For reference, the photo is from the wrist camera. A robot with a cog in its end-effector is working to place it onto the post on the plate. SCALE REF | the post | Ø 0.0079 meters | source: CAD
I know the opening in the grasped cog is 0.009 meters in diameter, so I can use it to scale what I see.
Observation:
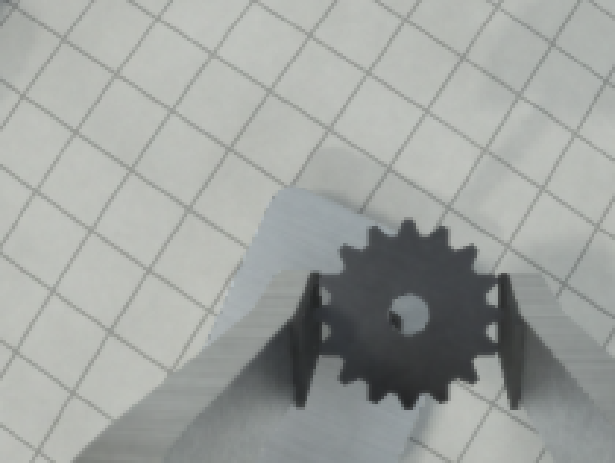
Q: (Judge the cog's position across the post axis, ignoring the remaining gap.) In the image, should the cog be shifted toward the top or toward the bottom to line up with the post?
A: Toward the bottom
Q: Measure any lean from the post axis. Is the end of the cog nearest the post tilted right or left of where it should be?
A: right
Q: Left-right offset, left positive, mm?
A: -3.8 mm
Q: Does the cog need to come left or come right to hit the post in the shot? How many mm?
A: Left, 3.8 mm
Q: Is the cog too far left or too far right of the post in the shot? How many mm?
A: Right, 3.8 mm
